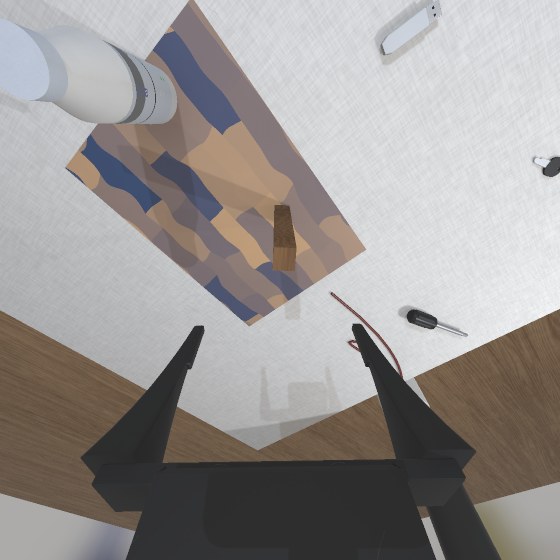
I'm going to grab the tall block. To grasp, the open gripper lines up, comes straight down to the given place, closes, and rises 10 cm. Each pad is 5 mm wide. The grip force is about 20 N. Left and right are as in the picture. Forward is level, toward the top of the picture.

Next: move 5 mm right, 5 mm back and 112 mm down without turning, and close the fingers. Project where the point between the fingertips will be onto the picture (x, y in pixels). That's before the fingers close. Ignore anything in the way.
(282, 252)

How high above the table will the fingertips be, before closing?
91 mm

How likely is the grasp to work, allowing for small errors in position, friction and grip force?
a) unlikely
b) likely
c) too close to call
c
